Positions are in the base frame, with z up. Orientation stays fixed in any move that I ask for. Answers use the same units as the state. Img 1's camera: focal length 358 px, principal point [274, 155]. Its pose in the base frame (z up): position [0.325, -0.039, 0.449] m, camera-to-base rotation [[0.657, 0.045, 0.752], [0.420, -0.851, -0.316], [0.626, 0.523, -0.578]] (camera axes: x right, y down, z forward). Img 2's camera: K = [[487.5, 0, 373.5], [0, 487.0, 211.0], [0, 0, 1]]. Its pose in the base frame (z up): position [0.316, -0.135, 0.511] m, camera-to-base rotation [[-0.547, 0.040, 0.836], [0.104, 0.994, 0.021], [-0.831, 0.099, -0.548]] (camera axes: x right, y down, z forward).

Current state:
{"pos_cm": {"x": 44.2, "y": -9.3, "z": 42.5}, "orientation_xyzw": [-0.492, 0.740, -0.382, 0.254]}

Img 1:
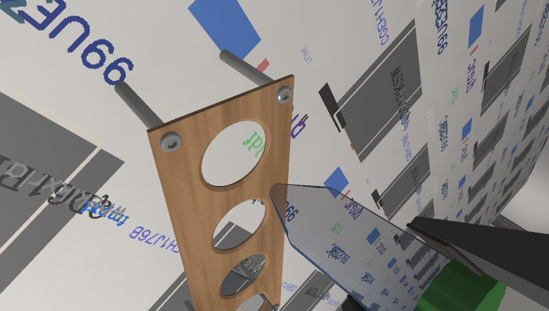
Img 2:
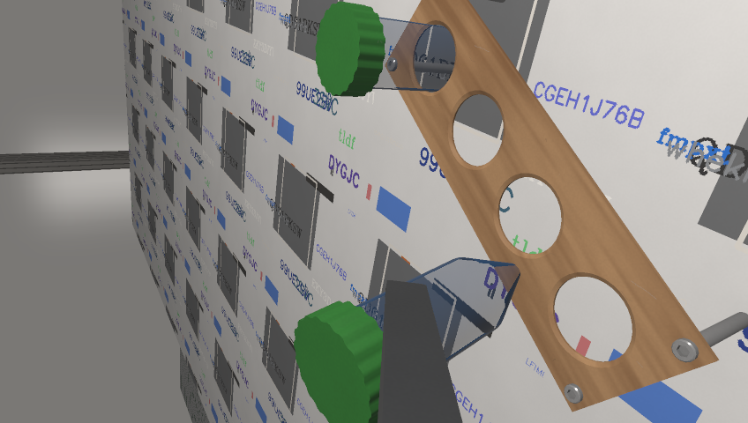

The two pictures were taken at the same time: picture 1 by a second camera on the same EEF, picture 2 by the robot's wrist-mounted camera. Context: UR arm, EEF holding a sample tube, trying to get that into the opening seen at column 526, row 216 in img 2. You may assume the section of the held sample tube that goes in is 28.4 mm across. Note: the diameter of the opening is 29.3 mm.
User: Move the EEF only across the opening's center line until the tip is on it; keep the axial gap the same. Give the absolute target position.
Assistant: {"x": 43.5, "y": -11.4, "z": 42.5}

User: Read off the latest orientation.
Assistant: [-0.492, 0.740, -0.382, 0.254]
